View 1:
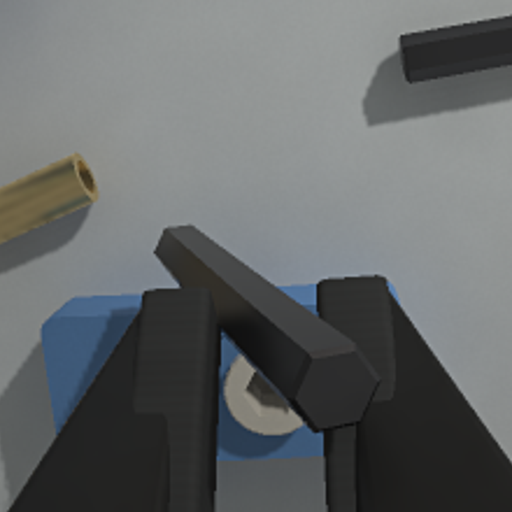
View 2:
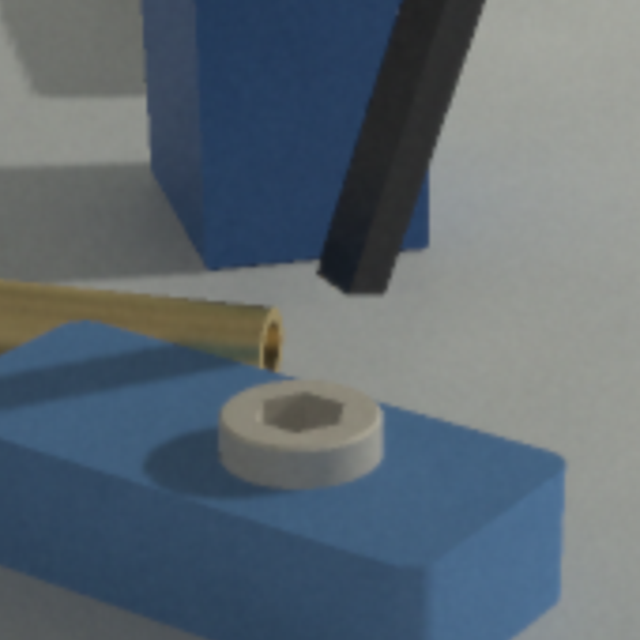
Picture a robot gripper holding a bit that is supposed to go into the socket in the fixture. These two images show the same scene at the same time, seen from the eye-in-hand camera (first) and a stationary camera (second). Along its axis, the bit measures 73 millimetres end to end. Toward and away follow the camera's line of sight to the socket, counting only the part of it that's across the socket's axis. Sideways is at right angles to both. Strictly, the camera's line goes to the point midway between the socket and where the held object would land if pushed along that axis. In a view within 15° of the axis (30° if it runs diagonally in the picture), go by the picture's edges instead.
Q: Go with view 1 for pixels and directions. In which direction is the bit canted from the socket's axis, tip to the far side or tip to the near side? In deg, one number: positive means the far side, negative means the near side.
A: 9

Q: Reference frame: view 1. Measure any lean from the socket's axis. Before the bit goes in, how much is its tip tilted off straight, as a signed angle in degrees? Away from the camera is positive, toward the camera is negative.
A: +9°

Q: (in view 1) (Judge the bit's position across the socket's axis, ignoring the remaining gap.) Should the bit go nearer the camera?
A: No

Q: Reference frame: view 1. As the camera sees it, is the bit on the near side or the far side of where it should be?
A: the near side

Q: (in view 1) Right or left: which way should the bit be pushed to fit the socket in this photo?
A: It should be pushed to the right.

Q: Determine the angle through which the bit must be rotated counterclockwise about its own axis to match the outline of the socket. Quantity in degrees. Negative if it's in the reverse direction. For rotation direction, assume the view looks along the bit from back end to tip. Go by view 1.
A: 0

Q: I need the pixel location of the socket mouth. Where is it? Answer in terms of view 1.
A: (270, 393)

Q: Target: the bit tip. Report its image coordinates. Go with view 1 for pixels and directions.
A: (179, 248)

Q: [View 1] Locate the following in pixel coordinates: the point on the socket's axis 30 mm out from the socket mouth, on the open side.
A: (258, 467)

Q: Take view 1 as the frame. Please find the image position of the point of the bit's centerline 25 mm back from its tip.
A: (213, 280)

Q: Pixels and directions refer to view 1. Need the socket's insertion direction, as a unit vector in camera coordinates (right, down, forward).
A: [0.00, -0.05, 1.00]

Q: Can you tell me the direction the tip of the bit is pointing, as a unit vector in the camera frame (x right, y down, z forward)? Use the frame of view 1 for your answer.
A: [-0.34, -0.03, 0.94]

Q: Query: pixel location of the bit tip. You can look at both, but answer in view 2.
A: (351, 277)

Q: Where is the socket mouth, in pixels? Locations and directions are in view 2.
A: (300, 412)

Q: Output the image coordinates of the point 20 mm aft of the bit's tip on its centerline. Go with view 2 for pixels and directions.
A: (403, 119)

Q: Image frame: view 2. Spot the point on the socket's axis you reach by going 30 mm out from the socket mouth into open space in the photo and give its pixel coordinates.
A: (293, 115)

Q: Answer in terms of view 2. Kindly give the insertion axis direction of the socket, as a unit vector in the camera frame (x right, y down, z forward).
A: [0.00, 0.83, 0.56]

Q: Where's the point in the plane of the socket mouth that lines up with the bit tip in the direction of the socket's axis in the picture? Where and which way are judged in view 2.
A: (351, 298)

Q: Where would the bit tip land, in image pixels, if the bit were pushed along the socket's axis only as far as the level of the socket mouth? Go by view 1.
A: (182, 245)
